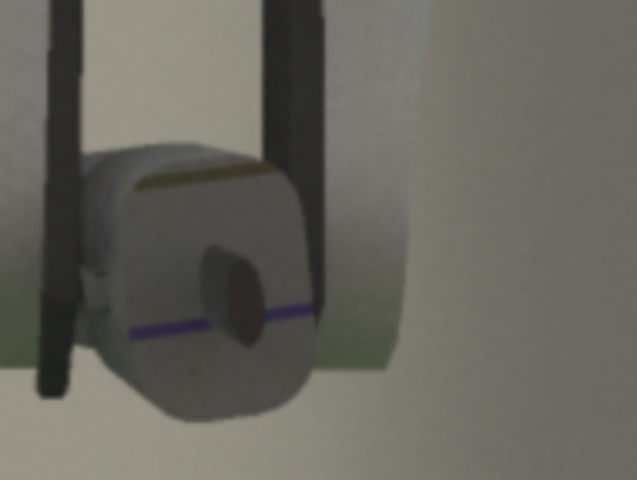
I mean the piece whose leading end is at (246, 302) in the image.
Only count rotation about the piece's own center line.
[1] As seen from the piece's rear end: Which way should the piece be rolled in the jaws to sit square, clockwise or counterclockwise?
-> counterclockwise

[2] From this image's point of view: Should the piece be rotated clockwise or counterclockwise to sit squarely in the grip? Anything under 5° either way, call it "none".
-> clockwise

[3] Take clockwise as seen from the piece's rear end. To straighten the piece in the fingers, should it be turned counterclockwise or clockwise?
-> counterclockwise

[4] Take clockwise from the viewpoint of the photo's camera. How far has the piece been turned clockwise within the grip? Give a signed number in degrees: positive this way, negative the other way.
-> -8
